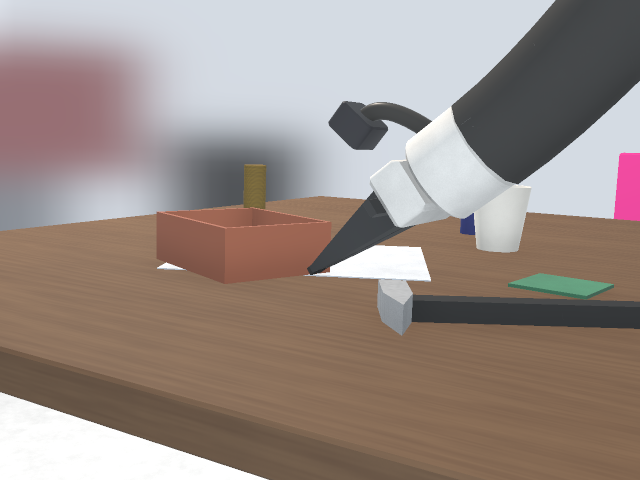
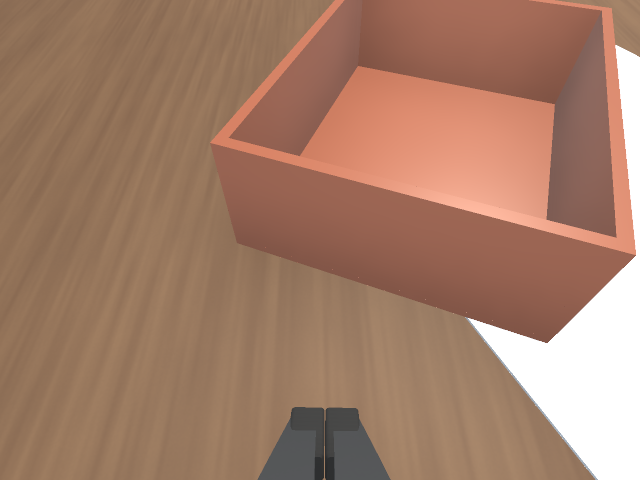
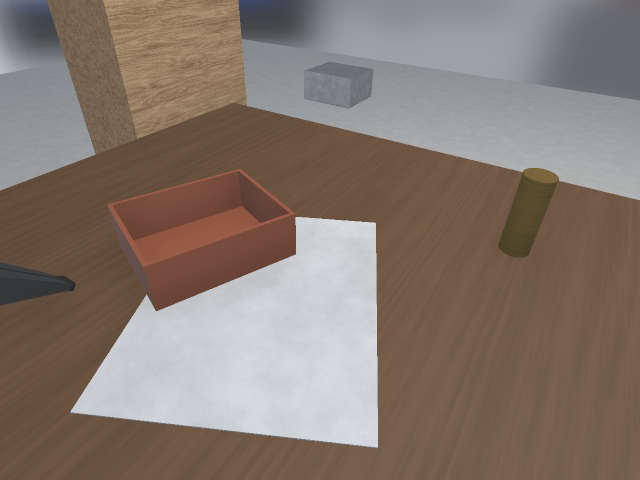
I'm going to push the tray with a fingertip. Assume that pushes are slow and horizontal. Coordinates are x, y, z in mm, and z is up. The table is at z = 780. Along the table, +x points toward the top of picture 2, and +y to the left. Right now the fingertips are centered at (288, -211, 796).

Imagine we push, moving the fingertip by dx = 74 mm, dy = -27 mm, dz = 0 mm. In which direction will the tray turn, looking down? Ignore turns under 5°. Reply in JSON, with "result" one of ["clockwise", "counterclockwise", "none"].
{"result": "none"}

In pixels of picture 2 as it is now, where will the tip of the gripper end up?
(397, 205)
